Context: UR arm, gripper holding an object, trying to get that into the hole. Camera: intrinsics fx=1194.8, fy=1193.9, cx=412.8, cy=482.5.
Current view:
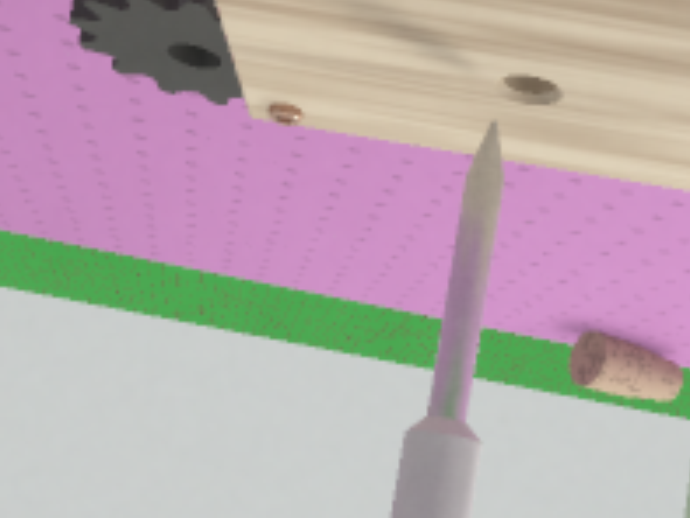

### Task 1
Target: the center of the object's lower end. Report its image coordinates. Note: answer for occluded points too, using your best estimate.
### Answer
(494, 121)
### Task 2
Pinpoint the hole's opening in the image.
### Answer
(528, 90)
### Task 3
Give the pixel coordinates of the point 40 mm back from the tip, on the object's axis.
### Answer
(439, 460)
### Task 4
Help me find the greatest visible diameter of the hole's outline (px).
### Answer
53 px
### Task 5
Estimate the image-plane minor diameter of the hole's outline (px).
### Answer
22 px
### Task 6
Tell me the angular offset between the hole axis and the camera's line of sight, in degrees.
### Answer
67.2°
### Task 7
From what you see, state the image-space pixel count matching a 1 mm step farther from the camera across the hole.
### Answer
3.5
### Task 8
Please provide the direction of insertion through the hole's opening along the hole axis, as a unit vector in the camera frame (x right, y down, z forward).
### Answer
[0.16, -0.98, 0.07]
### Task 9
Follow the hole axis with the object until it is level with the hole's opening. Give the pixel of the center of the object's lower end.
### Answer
(499, 88)
